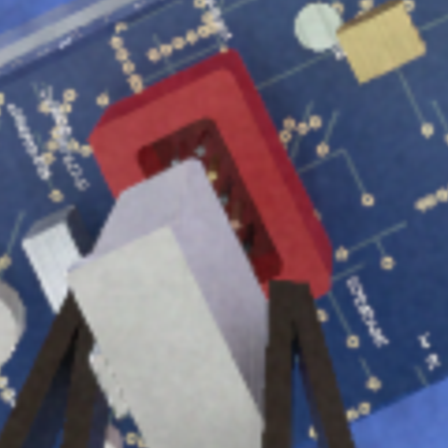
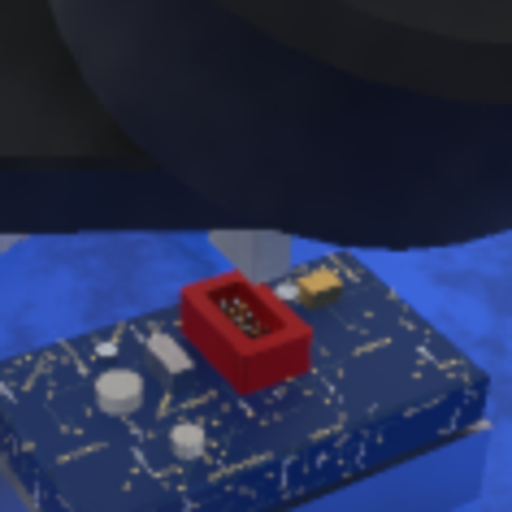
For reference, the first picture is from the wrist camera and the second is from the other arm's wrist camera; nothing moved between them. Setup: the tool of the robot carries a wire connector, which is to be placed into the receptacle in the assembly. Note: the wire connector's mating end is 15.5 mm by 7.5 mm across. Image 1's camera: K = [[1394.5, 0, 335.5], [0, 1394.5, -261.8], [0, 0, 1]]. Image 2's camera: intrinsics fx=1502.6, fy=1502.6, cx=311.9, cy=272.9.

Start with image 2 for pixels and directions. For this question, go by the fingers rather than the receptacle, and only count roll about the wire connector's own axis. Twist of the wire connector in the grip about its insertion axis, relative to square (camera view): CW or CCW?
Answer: CCW
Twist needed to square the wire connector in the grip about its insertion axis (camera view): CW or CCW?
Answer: CW
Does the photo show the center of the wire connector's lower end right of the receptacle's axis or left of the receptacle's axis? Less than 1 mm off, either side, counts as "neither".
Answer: neither
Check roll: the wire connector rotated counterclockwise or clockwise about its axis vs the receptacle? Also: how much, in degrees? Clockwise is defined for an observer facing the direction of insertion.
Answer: 0°
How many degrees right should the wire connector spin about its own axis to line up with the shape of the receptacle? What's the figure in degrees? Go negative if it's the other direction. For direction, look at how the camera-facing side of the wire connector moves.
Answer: 0
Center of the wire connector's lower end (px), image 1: (197, 258)
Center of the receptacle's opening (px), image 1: (209, 211)
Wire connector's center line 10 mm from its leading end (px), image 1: (184, 306)
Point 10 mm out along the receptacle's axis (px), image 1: (198, 251)
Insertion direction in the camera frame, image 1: [0.00, 0.01, 1.00]
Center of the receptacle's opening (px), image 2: (245, 309)
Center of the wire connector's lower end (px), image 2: (248, 257)
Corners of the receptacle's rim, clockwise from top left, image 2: (202, 292), (241, 280), (289, 327), (249, 340)
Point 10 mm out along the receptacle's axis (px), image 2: (248, 263)
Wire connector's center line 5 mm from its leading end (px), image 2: (249, 233)
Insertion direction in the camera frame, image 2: [-0.07, 0.81, 0.58]
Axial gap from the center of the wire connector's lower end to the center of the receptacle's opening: 11.3 mm
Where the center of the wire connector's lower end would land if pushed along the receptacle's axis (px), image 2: (245, 310)
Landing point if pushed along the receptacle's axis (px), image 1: (209, 213)
